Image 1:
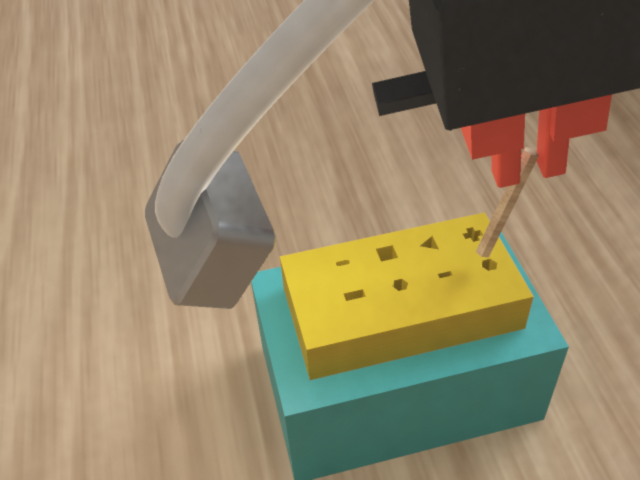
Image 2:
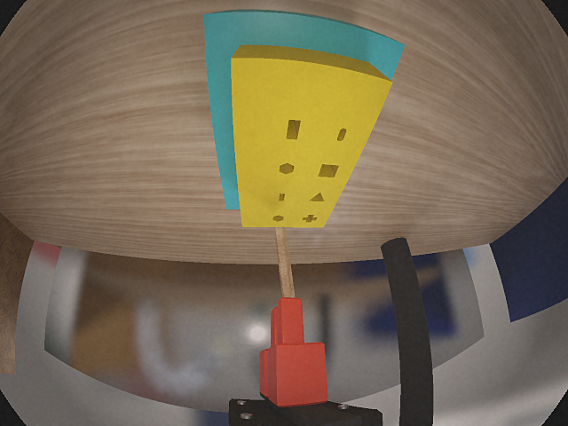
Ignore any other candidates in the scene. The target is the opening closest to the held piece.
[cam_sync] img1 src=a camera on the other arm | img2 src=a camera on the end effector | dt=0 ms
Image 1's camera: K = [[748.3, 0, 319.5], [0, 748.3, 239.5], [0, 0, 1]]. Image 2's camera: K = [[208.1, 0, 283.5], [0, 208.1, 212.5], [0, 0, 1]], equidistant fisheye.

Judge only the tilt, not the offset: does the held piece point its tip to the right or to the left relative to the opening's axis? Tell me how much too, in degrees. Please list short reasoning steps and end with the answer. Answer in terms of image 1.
Tip at [482, 252]
50 mm back along its center line: [530, 155]
If it were straight, that would be at [497, 166]
The difference has a component of 30.7 px to the right
At about 2.61 px/mm, that's 30.7 / 2.61 = 11.8 mm
Its tail end leans asin(11.8 / 50) = 14° that way, so its tip points to the left
=> Left, 14°

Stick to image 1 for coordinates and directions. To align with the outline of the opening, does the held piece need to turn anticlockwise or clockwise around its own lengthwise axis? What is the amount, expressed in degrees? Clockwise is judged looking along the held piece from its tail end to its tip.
Anticlockwise, 8°

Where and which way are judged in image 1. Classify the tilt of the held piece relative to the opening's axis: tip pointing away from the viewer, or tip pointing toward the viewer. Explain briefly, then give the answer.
If it were straight, the held piece would be seen about 43° from end-on
It's seen about 59° from end-on
Its tail end leans 59 - 43 = 16° away from the viewer, so its tip points toward the viewer
=> Toward

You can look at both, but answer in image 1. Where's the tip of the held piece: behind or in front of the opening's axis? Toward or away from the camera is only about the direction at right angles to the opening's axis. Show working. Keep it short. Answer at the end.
Image 1: tip at [482, 252], opening at [489, 264]
Image 2: tip at [279, 228], opening at [278, 218]
Let g be the gap along the axis, d the offset away from image 1's camera, and s the offset to the right in image 1
s ≈ -3.7 mm
In image 1 it looks 4.5 mm out along the axis: 0.67 g + 0.74 d + 0.01 s = 4.5
In image 2 it looks 0.7 mm across the axis (right is positive): 0.81 d - 0.59 s = 0.7
Solving: g = 8.8 mm, d = -1.8 mm
=> In front
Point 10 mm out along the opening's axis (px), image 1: [492, 249]
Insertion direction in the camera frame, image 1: [0.04, 0.68, 0.73]
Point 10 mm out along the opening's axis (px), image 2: [278, 233]
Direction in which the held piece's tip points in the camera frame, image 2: [-0.12, -0.97, 0.22]
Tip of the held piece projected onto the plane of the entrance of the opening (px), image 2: [279, 214]
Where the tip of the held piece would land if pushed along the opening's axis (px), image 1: [480, 266]

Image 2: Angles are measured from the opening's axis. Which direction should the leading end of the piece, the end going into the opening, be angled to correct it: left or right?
right

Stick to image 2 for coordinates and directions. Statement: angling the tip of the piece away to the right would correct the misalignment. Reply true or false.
true

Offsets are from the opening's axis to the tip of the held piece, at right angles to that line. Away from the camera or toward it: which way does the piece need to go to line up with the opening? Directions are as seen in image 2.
away

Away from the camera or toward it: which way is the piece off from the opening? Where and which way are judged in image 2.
toward
